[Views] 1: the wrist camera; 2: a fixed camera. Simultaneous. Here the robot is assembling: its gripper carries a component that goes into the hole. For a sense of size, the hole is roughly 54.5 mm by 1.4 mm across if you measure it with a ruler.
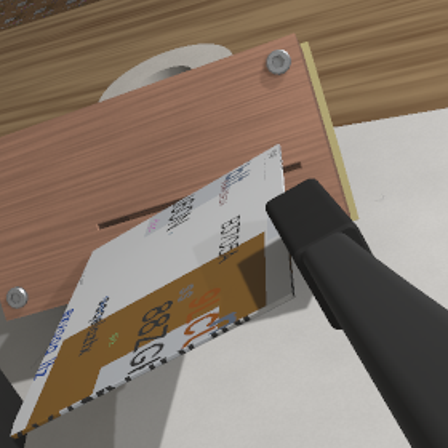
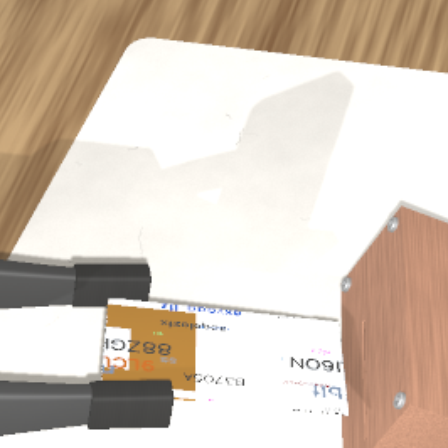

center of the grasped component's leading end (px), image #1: [182, 200]
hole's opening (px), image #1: [195, 197]
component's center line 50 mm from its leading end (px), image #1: [163, 281]
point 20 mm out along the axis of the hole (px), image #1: [180, 201]
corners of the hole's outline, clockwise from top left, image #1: [100, 223], [295, 163], [297, 169], [102, 228]
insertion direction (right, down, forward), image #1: [0.28, -0.13, 0.95]
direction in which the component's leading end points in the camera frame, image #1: [0.17, -0.39, 0.91]
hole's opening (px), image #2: [364, 377]
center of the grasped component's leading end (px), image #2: [343, 367]
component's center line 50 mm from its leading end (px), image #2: [206, 353]
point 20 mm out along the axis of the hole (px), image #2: [315, 361]
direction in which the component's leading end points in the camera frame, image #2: [0.97, 0.14, 0.22]
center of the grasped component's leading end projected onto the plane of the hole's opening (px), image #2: [364, 374]
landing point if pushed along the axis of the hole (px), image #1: [189, 199]
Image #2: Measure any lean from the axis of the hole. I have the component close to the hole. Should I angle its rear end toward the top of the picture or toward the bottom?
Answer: Top
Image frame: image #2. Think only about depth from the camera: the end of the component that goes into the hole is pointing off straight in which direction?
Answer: Toward the camera
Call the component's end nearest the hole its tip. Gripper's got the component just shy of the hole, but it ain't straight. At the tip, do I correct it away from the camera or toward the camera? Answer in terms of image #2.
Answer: Away
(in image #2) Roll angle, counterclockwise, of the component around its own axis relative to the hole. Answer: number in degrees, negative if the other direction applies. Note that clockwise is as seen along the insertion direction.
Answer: 13
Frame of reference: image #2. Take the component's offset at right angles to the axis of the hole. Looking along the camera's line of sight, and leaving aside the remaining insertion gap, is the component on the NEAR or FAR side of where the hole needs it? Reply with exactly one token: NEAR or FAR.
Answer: FAR
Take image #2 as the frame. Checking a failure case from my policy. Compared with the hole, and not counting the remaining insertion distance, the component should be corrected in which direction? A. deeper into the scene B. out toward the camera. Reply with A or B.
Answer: B
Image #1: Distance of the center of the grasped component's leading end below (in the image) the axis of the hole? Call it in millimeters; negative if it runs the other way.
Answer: 0
